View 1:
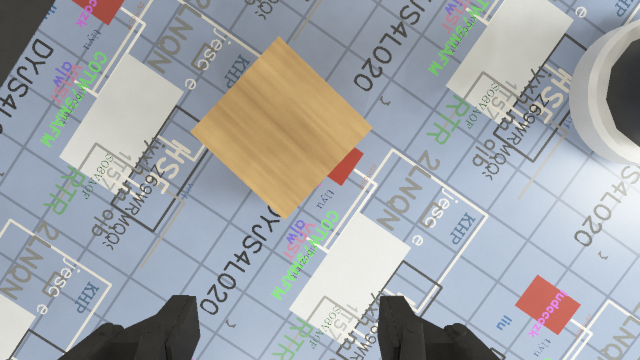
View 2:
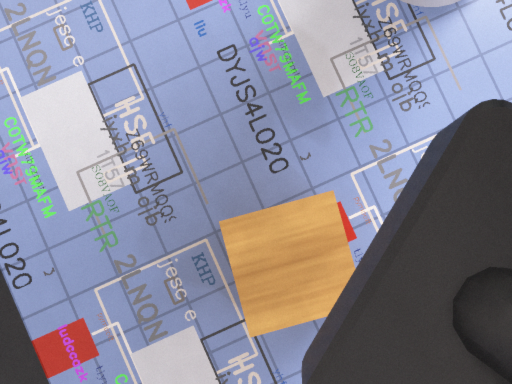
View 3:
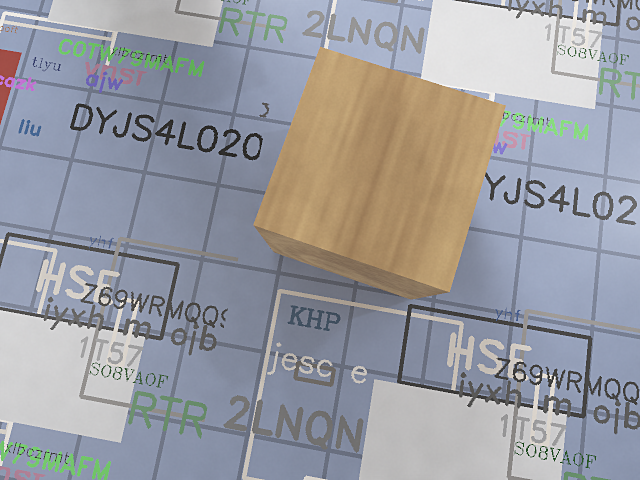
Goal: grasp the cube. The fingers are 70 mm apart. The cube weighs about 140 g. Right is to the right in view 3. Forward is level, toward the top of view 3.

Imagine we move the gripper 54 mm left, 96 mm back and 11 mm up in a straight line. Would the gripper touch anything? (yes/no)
no
